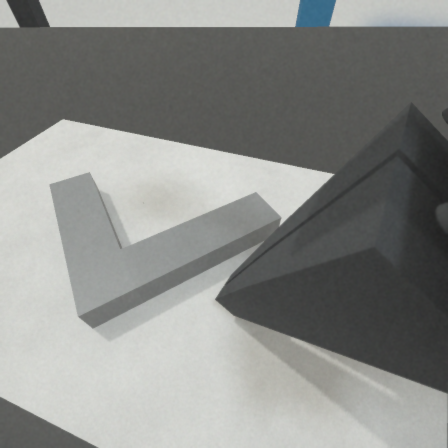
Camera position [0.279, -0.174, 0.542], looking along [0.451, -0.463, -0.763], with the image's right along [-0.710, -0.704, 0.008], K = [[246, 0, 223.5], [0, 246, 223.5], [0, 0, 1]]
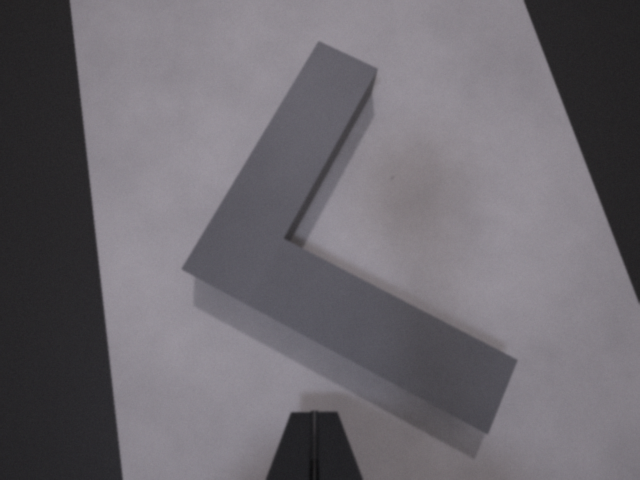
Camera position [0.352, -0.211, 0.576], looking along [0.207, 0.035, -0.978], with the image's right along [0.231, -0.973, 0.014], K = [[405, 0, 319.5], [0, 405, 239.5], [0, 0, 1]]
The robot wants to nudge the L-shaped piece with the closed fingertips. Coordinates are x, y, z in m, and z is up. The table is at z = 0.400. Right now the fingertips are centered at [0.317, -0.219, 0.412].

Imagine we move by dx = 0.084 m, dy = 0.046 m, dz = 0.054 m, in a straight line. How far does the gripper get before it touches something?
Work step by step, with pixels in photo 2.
Path of the gripper's tip: [314, 423] to [227, 130]
Height above the table: 0.012 m to 0.066 m
Nothing is in the way.
Answer: All the way
